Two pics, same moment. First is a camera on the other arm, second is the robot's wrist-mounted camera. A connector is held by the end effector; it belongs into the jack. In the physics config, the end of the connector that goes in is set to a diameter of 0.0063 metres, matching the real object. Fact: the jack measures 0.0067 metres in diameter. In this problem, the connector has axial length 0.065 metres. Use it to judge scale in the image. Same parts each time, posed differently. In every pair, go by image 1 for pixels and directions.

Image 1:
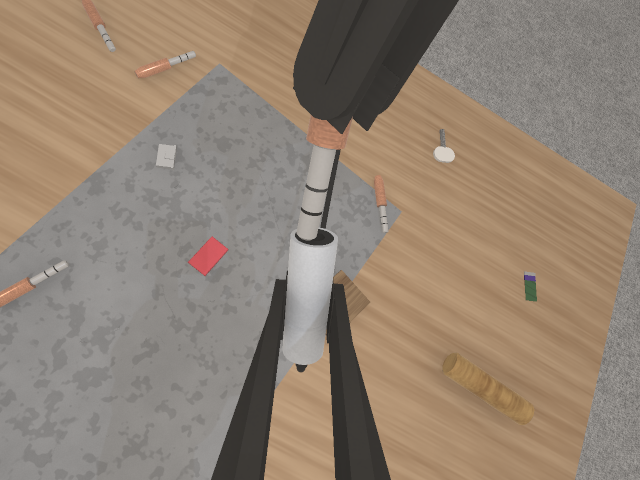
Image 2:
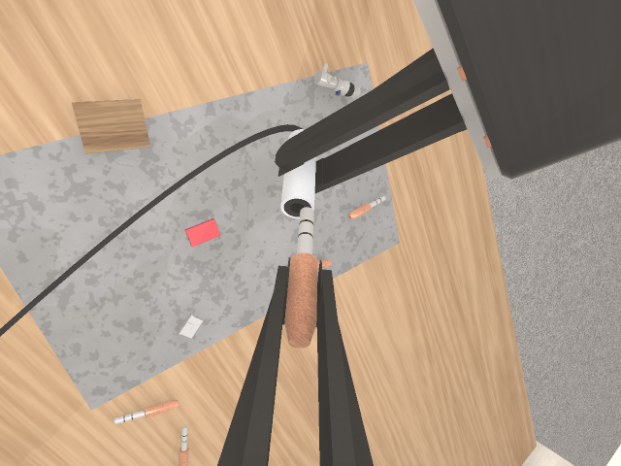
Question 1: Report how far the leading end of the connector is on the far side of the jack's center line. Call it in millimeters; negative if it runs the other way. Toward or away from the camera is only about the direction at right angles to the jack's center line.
-4
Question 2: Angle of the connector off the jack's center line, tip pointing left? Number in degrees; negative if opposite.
+6
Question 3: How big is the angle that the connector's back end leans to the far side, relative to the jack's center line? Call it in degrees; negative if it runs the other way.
-4
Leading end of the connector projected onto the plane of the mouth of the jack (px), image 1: (305, 240)
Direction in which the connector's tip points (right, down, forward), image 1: [-0.20, 0.85, 0.49]

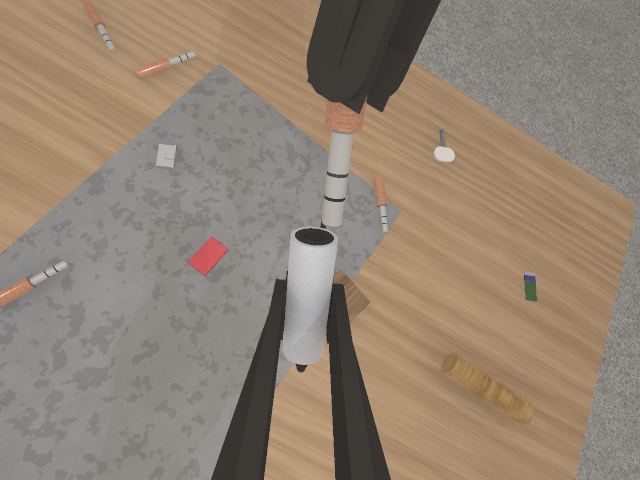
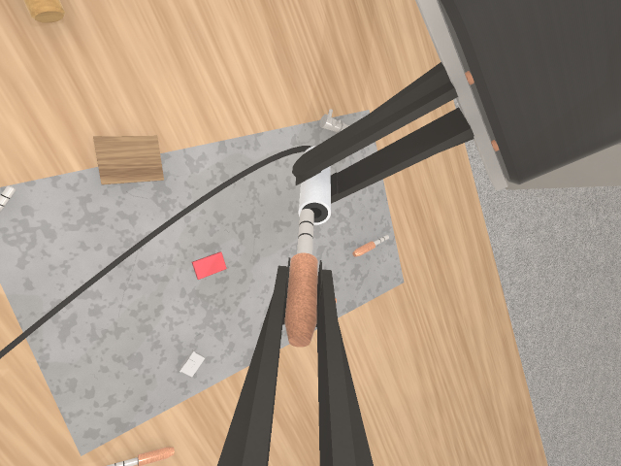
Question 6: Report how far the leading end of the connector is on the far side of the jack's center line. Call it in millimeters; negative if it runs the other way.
+1
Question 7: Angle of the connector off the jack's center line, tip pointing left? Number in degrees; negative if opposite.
0
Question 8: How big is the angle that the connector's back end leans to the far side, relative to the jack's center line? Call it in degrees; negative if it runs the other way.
0
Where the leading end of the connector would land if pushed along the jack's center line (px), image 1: (329, 236)
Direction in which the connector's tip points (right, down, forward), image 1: [-0.10, 0.90, 0.43]

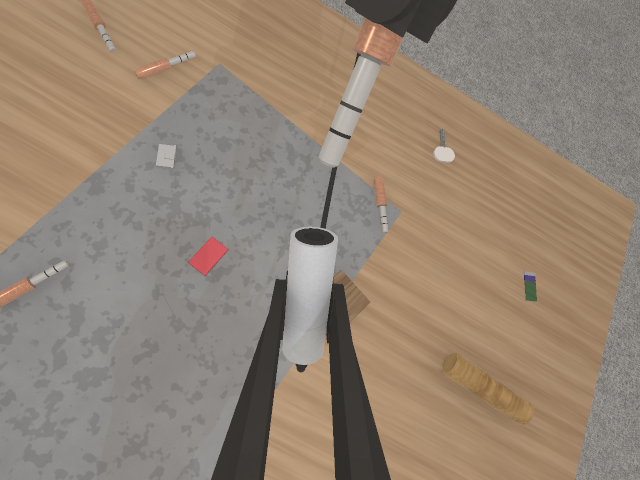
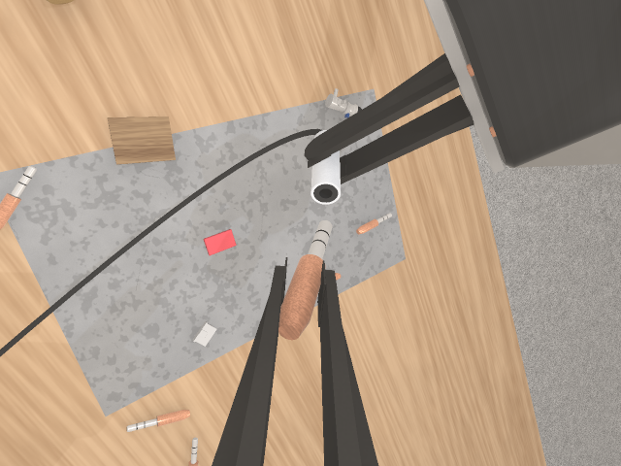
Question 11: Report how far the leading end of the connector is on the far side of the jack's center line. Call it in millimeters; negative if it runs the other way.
-1
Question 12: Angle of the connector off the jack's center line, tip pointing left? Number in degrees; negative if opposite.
+17
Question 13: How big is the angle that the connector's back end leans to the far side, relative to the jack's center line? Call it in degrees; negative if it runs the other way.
+2
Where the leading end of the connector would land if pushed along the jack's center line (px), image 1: (319, 238)
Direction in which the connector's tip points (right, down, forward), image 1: [-0.38, 0.85, 0.38]

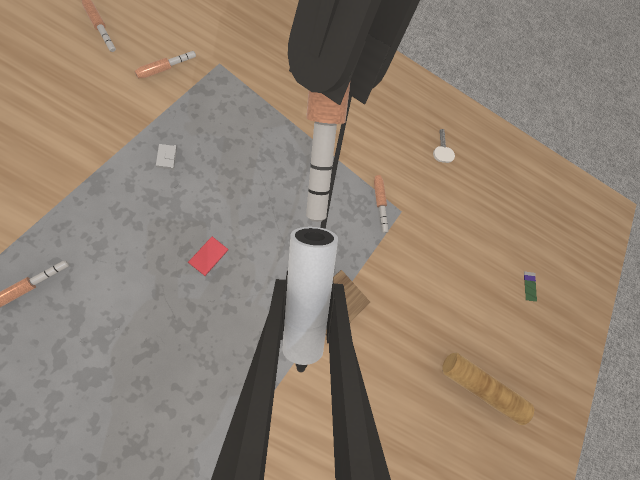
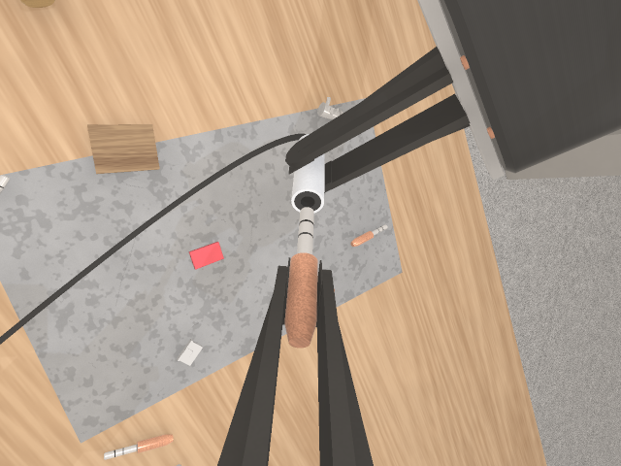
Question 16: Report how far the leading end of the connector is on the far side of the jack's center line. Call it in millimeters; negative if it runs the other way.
0
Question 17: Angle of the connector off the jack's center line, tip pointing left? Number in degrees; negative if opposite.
0
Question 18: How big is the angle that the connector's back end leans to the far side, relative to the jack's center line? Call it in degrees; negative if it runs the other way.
0
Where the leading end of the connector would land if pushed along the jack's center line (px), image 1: (314, 236)
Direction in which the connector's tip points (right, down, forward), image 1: [-0.10, 0.90, 0.43]

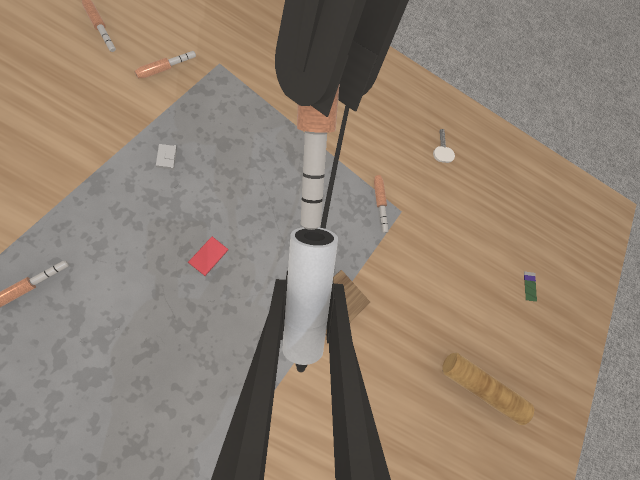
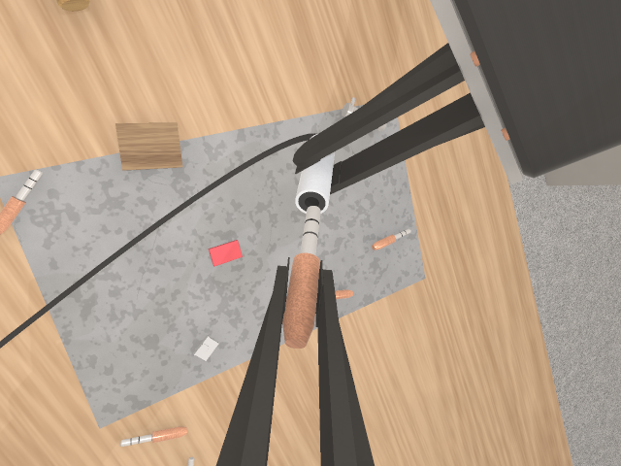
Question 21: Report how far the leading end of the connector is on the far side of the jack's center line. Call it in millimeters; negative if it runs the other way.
-1
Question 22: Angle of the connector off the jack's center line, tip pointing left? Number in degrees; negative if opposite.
-2
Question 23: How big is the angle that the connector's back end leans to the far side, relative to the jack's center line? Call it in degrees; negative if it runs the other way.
0
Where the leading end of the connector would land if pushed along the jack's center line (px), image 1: (309, 236)
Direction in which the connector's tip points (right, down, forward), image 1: [-0.06, 0.90, 0.43]
